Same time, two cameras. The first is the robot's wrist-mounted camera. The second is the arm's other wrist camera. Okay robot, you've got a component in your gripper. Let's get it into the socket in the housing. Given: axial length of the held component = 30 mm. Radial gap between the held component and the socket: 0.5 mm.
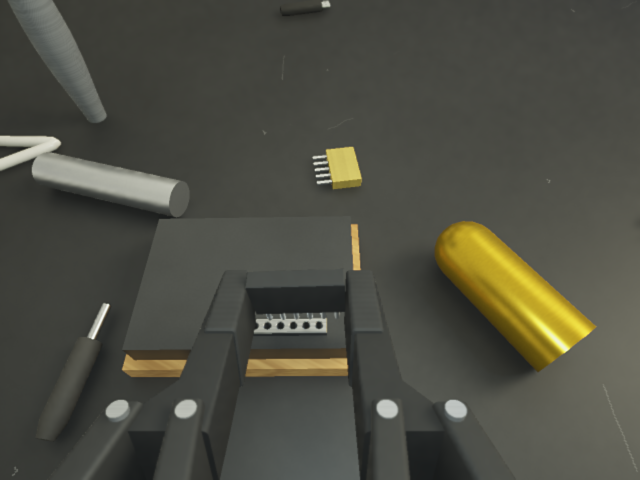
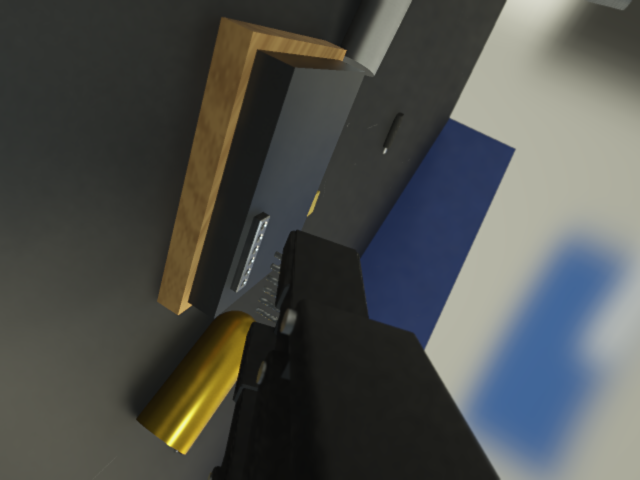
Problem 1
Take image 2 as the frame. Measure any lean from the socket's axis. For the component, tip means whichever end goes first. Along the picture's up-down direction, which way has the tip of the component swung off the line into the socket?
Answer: Downward
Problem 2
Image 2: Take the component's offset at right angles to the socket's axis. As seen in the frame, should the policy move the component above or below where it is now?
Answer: Above
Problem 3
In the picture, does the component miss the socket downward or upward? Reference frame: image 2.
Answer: It misses downward in the picture.
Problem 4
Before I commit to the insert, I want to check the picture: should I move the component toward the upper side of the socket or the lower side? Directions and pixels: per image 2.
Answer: Move it toward the upper side in the picture.
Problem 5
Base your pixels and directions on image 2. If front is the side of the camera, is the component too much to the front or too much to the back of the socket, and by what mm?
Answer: Too much to the back, 4.1 mm.
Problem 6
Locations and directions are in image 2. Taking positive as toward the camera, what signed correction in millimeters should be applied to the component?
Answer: +4.1 mm
